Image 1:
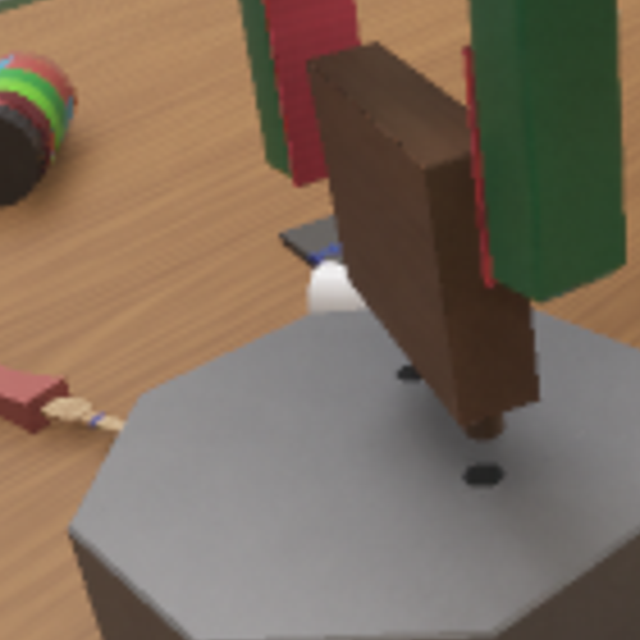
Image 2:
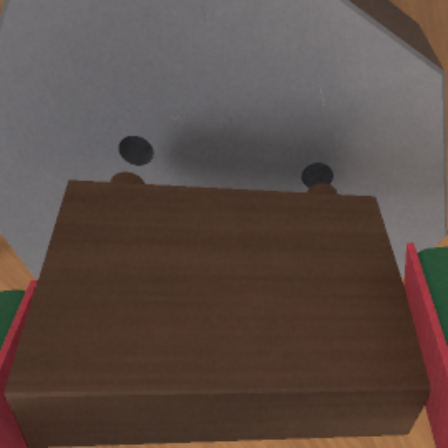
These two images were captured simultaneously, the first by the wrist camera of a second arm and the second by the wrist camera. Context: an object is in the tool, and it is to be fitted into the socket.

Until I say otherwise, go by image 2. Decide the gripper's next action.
Tilt the object's tail end 3° left, pivoting on its leading end. Roll it 3° clockwise, as seen from its tail end. Then guide it straight in.
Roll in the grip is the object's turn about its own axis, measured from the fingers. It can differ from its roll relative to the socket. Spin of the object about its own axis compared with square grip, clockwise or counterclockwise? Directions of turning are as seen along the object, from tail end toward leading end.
clockwise
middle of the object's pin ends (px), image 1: (439, 374)
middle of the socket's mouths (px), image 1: (446, 420)
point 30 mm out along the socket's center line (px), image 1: (424, 265)
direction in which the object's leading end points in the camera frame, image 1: [0.14, 0.85, 0.51]
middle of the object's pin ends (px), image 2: (228, 189)
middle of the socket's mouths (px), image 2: (229, 164)
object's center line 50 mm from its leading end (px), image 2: (233, 413)
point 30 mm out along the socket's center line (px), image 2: (223, 261)
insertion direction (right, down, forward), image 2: [-0.07, -0.70, 0.71]
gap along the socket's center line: 9.1 mm
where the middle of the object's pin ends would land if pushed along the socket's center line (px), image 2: (229, 164)
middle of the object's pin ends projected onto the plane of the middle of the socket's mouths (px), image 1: (446, 419)
